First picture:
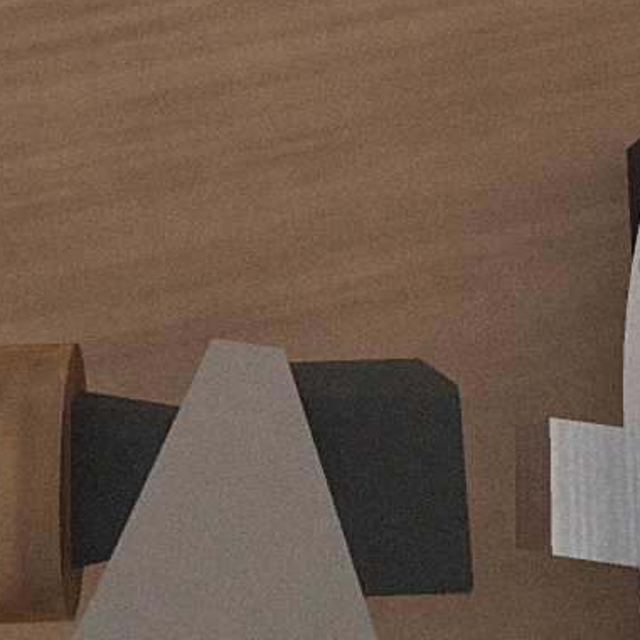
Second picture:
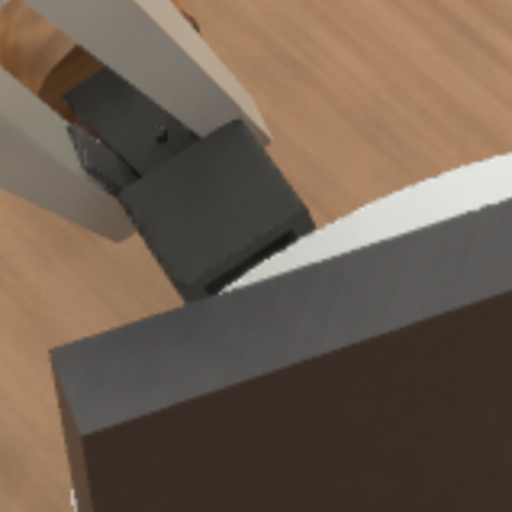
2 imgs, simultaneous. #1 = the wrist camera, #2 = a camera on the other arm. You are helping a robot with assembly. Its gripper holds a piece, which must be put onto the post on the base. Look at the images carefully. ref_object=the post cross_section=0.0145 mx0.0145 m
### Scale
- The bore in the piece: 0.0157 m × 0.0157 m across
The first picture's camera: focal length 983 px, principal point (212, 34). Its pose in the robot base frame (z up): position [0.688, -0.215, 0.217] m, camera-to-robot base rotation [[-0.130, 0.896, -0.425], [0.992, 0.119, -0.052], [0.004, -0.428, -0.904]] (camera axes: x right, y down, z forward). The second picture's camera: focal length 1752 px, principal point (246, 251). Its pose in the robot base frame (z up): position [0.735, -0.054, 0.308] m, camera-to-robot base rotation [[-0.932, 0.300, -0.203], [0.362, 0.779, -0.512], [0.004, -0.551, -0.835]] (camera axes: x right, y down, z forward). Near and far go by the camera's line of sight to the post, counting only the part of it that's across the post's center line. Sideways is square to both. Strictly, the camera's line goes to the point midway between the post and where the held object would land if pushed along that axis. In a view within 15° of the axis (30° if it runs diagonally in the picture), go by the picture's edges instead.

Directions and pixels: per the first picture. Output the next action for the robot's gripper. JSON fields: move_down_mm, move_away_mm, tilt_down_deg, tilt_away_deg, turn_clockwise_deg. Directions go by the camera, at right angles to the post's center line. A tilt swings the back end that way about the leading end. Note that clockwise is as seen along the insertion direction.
{"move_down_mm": 1.0, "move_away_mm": -0.5, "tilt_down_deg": -9, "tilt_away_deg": 0, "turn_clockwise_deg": -15}
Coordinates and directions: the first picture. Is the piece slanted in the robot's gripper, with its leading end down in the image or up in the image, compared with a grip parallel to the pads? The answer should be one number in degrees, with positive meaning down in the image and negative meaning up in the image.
-8
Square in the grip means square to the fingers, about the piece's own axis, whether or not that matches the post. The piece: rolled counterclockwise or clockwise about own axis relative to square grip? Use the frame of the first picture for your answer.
counterclockwise
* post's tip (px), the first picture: (532, 485)
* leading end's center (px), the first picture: (443, 464)
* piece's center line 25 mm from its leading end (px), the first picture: (242, 470)
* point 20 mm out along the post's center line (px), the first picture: (369, 462)
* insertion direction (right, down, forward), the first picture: [0.99, 0.12, -0.05]
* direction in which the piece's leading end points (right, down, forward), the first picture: [1.00, -0.03, 0.01]
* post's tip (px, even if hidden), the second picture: (279, 337)
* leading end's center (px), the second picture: (259, 279)
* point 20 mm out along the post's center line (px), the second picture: (231, 232)
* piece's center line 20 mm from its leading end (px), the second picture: (194, 186)
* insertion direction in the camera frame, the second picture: [0.36, 0.78, -0.51]
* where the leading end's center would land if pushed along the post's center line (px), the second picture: (285, 337)
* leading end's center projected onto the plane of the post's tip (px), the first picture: (531, 476)
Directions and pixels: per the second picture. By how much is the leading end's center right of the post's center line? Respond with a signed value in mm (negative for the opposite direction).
0.9
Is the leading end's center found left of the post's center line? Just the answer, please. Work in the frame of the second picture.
no
